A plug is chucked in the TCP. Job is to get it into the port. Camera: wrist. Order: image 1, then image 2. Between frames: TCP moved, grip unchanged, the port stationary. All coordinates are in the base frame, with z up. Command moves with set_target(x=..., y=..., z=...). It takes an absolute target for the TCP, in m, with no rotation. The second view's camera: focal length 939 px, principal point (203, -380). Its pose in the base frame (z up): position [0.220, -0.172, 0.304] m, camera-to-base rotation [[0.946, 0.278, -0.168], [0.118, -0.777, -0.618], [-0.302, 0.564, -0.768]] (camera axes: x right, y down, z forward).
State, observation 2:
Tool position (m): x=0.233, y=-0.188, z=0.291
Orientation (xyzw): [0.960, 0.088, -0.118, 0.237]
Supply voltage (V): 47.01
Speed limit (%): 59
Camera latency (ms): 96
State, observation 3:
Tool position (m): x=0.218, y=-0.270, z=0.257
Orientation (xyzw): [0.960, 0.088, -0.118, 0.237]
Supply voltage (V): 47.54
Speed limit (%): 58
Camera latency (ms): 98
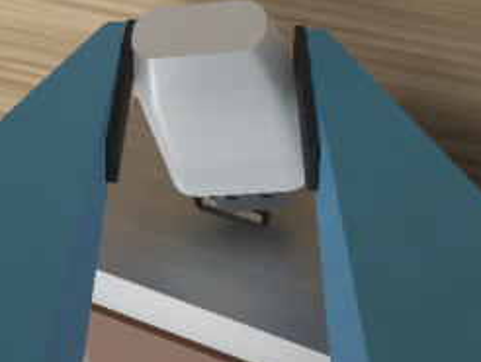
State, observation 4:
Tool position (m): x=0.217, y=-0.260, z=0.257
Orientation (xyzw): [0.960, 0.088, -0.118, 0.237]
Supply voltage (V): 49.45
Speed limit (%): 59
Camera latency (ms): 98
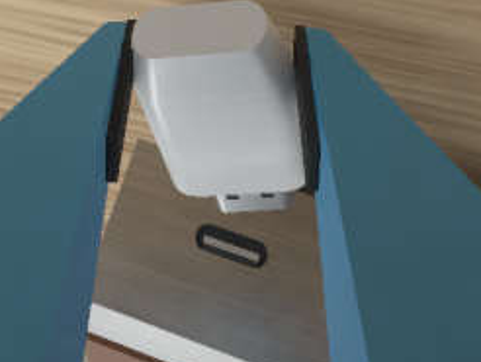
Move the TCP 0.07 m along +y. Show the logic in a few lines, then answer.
Now at x=0.217, y=-0.260, z=0.257
Move by x=0.000, y=0.070, z=0.000
x: 0.217 + 0.000 = 0.217
y: -0.260 + 0.070 = -0.190
z: 0.257 + 0.000 = 0.257
Final answer: set_target(x=0.217, y=-0.190, z=0.257)
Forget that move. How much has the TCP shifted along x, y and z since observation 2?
x=-0.016, y=-0.072, z=-0.034
